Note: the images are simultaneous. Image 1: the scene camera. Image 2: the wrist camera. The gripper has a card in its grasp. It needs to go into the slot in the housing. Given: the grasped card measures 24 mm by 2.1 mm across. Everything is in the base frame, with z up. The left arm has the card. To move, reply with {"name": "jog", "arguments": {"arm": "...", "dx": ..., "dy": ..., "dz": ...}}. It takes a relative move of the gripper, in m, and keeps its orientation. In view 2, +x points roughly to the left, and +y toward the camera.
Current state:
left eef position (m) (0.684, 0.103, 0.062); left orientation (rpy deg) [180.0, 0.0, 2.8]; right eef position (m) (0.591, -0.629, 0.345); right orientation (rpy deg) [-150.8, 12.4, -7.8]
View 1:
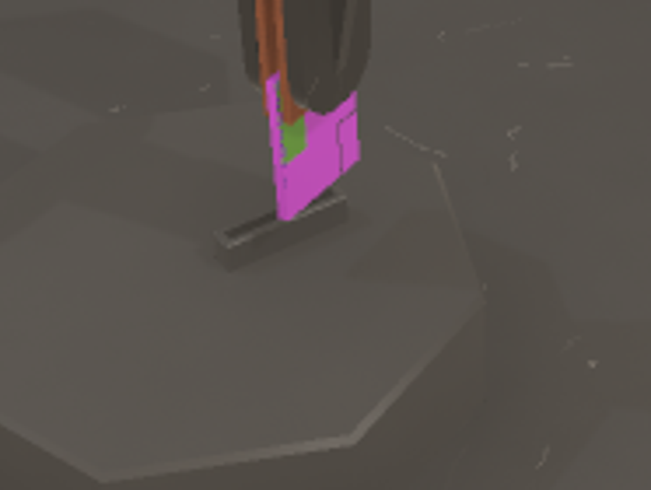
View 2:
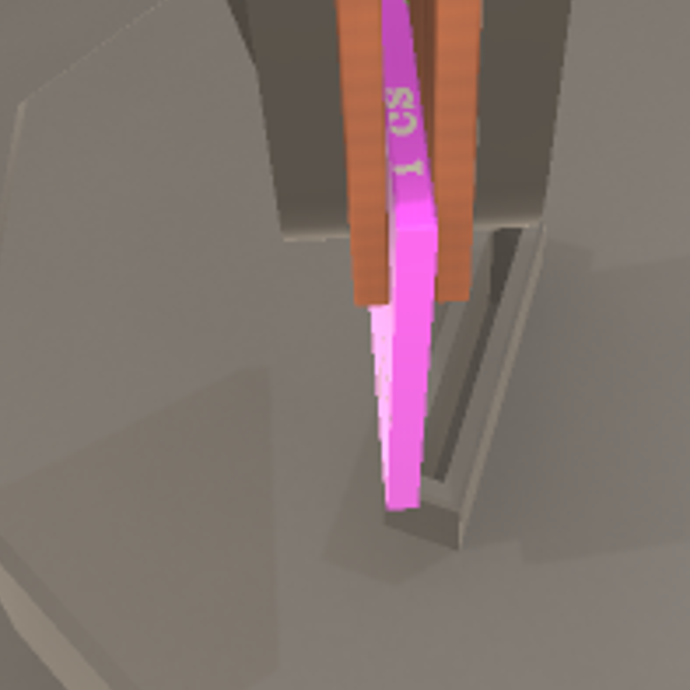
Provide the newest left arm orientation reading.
[180.0, 0.0, 2.8]
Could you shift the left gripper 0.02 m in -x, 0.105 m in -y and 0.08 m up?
{"name": "jog", "arguments": {"arm": "left", "dx": -0.020, "dy": -0.105, "dz": 0.080}}
